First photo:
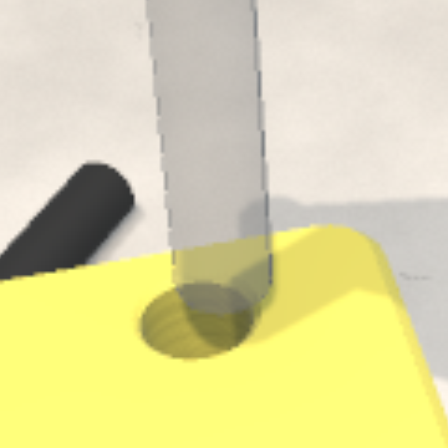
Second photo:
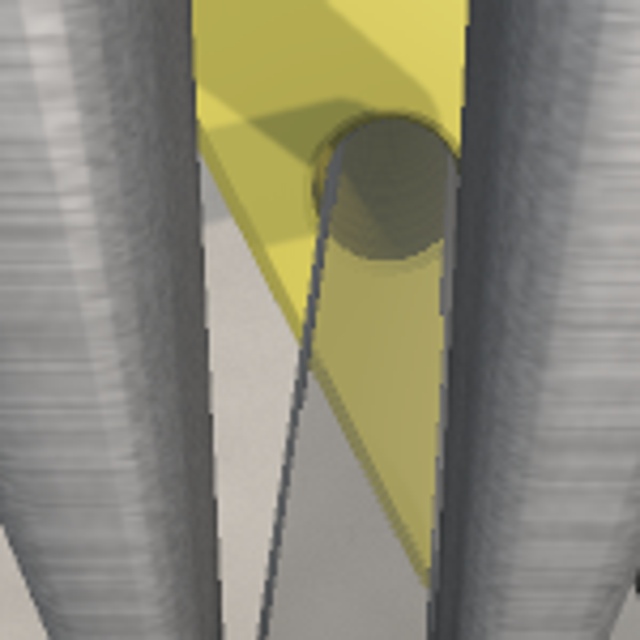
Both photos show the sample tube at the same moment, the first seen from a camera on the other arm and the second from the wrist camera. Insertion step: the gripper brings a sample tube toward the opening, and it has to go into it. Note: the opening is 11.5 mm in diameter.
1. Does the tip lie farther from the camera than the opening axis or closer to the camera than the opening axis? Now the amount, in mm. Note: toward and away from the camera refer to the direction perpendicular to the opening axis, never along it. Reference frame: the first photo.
Closer, 1.2 mm
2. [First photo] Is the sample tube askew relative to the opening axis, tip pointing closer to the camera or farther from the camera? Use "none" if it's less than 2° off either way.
Closer
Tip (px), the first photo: (224, 287)
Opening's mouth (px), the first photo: (196, 314)
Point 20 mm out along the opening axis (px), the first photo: (177, 156)
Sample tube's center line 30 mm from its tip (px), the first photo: (202, 19)
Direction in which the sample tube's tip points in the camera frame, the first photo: [0.03, 0.81, 0.58]
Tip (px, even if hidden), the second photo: (392, 179)
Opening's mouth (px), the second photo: (387, 194)
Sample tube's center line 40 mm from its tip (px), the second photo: (358, 511)
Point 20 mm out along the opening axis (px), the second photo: (393, 338)
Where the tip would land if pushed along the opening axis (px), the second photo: (391, 151)
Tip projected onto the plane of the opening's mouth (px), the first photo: (227, 319)
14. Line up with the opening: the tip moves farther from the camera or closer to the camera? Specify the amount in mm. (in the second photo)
Farther, 3.3 mm
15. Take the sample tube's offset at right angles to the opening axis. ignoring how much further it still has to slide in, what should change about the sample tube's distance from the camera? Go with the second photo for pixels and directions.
make it farther
